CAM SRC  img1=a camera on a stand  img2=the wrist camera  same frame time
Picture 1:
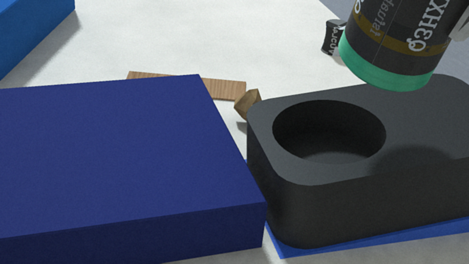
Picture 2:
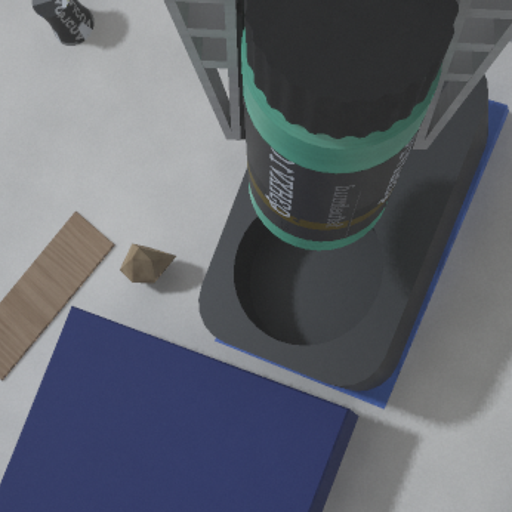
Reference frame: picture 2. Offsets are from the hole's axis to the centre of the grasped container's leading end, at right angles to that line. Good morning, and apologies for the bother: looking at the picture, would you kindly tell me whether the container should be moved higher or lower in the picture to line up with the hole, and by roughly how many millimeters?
Lower, by 14.2 mm
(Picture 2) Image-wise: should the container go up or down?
Down
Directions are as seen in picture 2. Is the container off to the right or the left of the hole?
It's off to the right.
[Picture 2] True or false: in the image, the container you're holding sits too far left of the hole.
False
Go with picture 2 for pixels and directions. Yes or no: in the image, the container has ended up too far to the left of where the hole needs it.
No
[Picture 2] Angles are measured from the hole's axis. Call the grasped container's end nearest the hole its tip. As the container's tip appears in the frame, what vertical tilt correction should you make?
Tip tilted up
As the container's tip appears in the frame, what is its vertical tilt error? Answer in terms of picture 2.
Tip tilted down
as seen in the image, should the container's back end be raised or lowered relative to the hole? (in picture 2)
it should be lowered.
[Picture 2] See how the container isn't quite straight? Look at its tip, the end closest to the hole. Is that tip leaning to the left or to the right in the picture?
Left
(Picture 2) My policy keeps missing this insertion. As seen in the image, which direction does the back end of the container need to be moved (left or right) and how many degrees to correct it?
Left, 16 degrees
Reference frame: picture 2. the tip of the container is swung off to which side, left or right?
left
